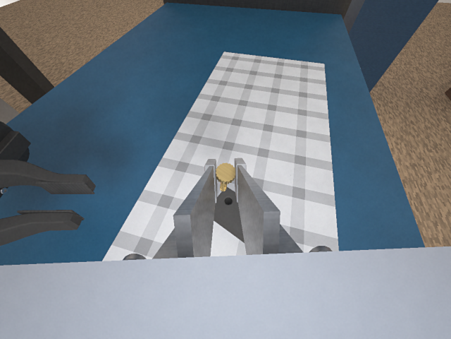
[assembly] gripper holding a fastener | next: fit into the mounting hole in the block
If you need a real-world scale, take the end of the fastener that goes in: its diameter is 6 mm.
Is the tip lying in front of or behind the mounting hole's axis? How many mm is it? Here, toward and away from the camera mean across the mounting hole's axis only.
behind, 6.0 mm

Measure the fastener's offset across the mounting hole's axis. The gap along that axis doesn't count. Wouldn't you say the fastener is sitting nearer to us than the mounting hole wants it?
No

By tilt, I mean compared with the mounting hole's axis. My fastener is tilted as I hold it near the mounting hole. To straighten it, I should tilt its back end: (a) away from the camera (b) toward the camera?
a

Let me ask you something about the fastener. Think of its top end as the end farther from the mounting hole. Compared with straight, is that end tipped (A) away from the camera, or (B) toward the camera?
B

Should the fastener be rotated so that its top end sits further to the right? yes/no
no

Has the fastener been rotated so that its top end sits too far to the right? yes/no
yes

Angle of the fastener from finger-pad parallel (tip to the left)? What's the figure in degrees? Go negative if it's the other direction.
5

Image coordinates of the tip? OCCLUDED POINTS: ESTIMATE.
(223, 188)

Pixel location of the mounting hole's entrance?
(228, 200)

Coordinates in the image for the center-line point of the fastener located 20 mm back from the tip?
(224, 181)

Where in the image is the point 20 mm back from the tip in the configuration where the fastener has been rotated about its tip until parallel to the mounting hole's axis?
(222, 177)

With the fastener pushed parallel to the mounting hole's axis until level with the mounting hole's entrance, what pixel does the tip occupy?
(223, 195)

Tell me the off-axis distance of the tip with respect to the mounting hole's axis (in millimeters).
7.5 mm
